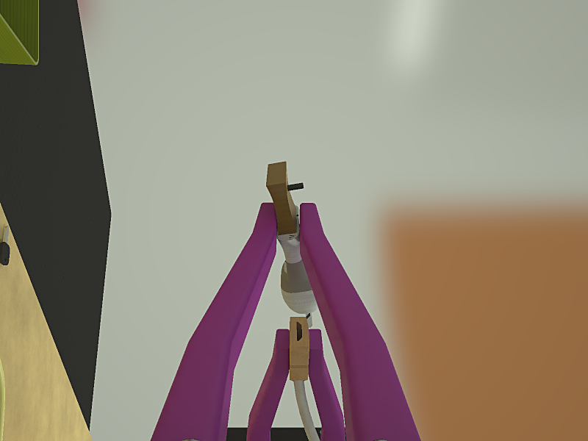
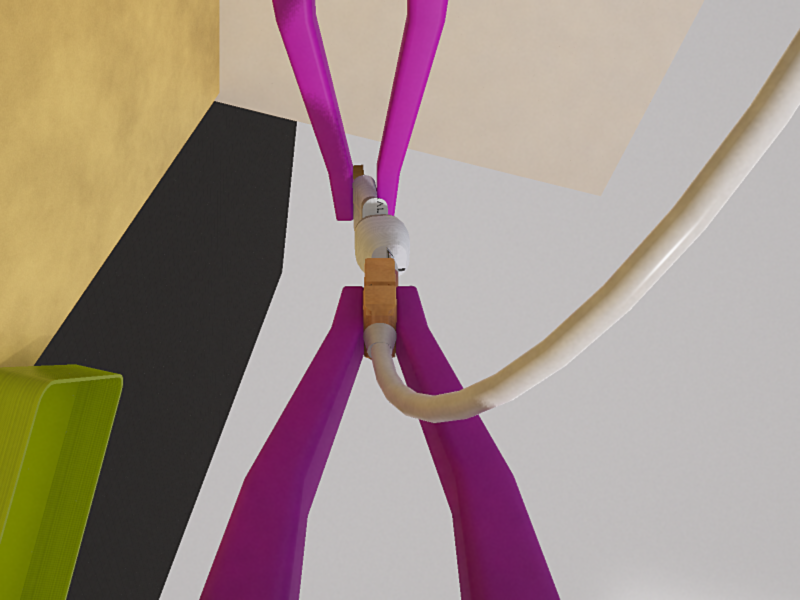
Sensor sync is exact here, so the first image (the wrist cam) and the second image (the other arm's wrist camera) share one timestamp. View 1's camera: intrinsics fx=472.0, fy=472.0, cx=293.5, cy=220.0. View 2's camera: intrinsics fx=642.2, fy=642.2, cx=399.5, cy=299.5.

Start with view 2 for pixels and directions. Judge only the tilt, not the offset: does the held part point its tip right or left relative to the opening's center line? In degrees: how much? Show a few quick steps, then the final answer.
Tip at [396, 279]
50 mm back along its center line: [365, 208]
If it were straight, that would be at [393, 203]
The difference has a component of 28.3 px left
At about 2.86 px/mm, that's 28.3 / 2.86 = 9.9 mm
Its rear end leans asin(9.9 / 50) = 11° that way, so its tip points right
Answer: right, 11°

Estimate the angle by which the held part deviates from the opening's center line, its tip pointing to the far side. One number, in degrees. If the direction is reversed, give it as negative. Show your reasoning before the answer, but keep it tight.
Tip at [396, 279]
50 mm back along its center line: [365, 208]
If it were straight, that would be at [393, 203]
The difference has a component of 3.0 px to the far side
At about 2.61 px/mm, that's 3.0 / 2.61 = 1.1 mm
Its rear end leans asin(1.1 / 50) = 1° that way, so its tip points to the near side
Answer: -1

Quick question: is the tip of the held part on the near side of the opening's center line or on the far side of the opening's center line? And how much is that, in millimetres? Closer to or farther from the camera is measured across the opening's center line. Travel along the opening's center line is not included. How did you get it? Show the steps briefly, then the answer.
View 2: tip at [396, 279], opening at [379, 284]
View 1: tip at [310, 321], opening at [299, 331]
Let g be the gap along the axis, d the offset away from view 2's camera, and s the offset to the right in view 2
s ≈ 4.8 mm
In view 2 it looks 1.3 mm out along the axis: 0.54 g - 0.84 d + 0.02 s = 1.3
In view 1 it looks 4.0 mm out along the axis: 0.67 g + 0.74 d + 0.01 s = 4.0
Solving: g = 4.4 mm, d = 1.4 mm
Answer: far side, 1.4 mm
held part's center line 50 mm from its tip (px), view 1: [288, 225]
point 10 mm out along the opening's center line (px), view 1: [299, 314]
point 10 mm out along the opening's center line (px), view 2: [379, 265]
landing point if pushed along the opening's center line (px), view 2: [397, 288]
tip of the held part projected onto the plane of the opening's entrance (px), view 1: [310, 329]

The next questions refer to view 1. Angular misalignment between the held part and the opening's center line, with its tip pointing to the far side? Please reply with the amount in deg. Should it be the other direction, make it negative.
-1

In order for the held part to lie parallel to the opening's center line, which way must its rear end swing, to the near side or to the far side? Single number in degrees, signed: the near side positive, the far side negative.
+1

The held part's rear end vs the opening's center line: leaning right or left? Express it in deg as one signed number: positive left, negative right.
+11
